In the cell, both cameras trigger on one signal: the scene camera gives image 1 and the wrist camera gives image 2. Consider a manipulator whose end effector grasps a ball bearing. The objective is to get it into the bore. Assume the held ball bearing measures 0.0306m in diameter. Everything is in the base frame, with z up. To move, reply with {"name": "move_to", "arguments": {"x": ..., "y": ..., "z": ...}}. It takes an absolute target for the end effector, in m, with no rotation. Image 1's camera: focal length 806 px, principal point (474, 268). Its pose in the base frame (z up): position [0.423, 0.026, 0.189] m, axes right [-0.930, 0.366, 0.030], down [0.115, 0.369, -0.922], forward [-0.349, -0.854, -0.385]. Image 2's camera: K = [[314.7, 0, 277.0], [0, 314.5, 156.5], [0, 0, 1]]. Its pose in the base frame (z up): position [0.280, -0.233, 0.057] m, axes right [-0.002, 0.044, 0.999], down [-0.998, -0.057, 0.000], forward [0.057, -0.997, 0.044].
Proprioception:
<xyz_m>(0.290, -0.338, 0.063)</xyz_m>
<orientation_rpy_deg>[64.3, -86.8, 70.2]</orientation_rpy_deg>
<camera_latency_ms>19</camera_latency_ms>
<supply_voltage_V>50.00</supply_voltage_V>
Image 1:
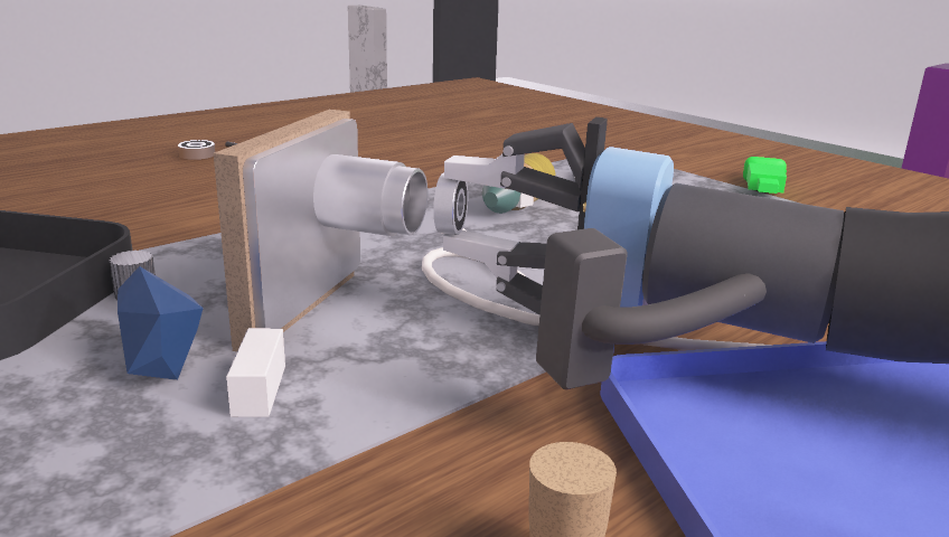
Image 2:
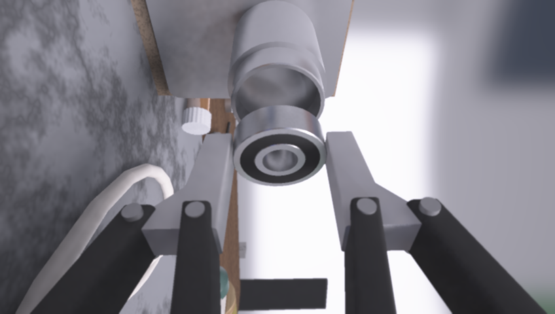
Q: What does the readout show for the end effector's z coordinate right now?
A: 0.063

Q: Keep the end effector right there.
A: {"name": "move_to", "arguments": {"x": 0.290, "y": -0.338, "z": 0.063}}

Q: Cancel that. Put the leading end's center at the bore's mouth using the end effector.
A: {"name": "move_to", "arguments": {"x": 0.303, "y": -0.343, "z": 0.063}}

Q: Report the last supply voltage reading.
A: 50.00 V
